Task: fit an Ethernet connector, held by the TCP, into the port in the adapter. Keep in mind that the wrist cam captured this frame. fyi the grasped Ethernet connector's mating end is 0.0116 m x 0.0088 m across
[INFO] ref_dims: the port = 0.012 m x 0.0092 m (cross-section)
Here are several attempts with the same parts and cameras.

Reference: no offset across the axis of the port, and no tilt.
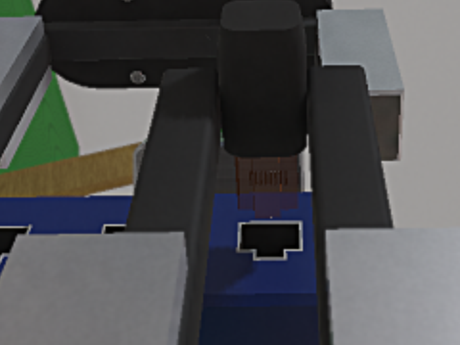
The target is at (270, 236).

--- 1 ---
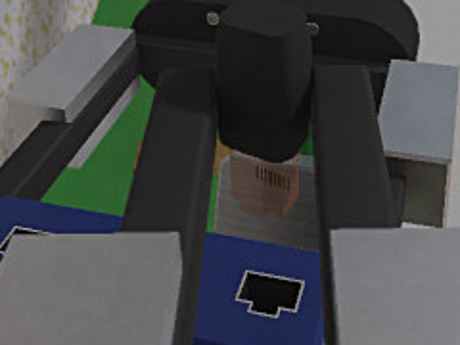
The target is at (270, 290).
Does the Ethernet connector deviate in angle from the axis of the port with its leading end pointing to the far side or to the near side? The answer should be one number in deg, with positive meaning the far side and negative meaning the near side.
1.0
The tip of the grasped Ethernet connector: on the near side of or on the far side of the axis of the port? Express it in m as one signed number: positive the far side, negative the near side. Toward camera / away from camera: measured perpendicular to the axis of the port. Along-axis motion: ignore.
0.0020
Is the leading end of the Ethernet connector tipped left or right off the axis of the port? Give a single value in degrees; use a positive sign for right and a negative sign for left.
-1.3
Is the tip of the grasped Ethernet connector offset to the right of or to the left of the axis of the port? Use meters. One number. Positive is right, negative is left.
-0.0002
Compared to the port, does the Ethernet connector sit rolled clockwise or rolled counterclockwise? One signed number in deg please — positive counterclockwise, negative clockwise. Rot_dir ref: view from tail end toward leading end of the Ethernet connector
-12.4
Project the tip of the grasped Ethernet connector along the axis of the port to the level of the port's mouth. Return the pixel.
(269, 283)

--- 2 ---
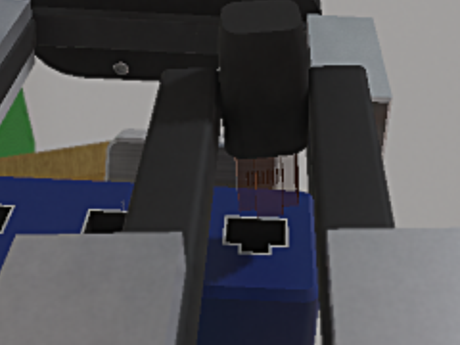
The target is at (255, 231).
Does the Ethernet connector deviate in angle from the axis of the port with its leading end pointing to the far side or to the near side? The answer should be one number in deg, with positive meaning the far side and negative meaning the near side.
2.0
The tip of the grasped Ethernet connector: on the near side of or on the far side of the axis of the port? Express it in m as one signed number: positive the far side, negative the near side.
0.0001
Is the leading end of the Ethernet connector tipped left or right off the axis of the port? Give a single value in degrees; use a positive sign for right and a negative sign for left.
4.5
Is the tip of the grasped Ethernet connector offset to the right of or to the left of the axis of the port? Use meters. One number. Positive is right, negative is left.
0.0019
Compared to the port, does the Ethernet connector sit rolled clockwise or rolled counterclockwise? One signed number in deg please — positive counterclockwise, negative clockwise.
6.8
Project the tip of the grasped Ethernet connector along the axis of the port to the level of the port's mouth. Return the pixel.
(265, 231)

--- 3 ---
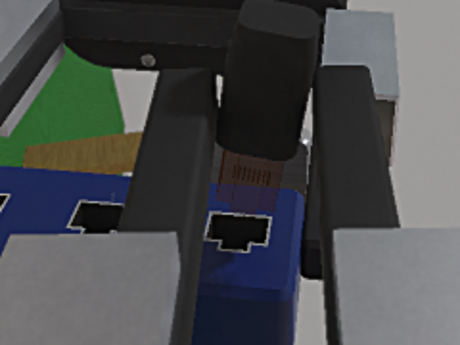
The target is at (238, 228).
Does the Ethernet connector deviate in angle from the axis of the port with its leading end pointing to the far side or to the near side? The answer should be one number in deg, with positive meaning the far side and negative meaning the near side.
1.8
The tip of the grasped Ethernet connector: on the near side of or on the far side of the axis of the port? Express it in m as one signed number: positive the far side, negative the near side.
-0.0004
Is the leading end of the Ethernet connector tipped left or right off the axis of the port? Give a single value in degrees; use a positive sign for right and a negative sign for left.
-8.0
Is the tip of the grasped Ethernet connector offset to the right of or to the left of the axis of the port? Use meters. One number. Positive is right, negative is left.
0.0019
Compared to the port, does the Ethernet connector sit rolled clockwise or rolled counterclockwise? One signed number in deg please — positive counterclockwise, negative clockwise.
-1.1
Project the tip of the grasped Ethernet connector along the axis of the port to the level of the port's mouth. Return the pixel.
(247, 229)

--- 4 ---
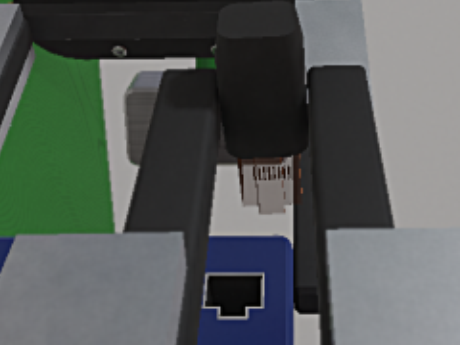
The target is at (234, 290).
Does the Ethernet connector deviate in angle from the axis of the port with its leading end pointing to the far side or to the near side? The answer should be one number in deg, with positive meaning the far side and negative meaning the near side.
-9.9
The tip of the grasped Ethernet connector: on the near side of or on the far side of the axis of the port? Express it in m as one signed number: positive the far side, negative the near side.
0.0043
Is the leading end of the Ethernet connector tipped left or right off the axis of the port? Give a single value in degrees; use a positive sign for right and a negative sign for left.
0.6
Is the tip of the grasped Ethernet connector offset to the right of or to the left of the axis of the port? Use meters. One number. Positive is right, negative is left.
0.0098
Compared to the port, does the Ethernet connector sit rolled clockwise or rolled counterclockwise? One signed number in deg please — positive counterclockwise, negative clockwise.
1.2
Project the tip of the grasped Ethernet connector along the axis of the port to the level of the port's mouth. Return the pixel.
(276, 266)

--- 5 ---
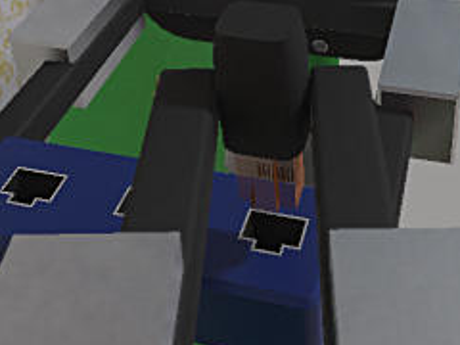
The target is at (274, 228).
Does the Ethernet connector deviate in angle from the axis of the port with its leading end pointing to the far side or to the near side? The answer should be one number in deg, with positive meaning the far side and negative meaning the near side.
-0.1
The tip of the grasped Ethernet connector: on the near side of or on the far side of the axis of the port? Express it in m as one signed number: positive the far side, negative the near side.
0.0000
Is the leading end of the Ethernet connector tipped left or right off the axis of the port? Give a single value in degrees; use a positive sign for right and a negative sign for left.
0.3
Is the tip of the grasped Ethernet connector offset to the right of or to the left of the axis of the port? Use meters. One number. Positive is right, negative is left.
0.0002
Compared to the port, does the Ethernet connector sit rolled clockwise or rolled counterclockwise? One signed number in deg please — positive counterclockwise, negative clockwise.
0.0
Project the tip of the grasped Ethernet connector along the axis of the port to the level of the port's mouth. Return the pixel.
(274, 228)

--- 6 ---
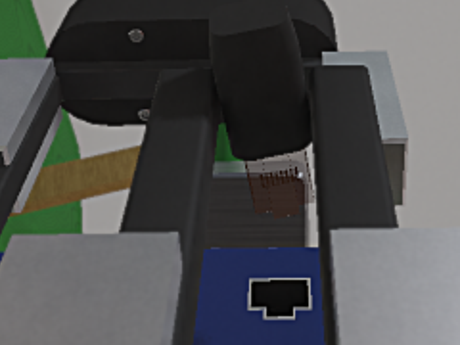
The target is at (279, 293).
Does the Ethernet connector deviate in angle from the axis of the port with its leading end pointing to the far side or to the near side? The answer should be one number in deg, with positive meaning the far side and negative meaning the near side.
-0.2
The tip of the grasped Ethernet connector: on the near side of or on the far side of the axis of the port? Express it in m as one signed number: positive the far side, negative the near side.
0.0013
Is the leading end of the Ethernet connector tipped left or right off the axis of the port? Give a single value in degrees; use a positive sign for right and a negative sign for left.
7.2
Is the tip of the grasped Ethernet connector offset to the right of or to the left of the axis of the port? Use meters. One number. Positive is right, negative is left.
0.0014
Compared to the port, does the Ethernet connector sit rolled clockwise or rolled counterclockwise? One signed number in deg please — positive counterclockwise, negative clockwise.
7.3
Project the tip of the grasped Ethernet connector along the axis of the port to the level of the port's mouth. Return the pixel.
(286, 288)

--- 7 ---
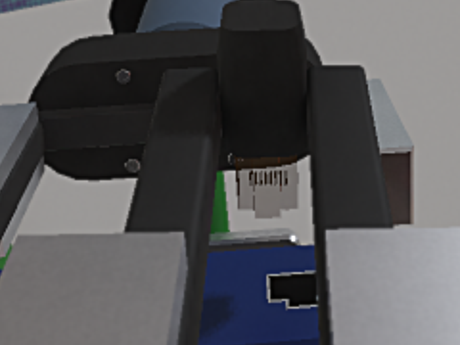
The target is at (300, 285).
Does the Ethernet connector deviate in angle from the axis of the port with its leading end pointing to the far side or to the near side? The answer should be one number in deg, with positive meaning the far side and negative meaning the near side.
10.1
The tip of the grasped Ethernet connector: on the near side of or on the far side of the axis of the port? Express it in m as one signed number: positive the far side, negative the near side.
0.0057
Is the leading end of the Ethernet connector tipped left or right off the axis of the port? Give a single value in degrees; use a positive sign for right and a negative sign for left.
-0.8
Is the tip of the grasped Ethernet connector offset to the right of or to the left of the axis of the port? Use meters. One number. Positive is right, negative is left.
-0.0054
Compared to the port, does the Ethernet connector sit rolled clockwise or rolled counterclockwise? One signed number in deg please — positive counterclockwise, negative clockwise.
-4.3
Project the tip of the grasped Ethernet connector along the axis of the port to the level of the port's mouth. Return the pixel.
(272, 268)
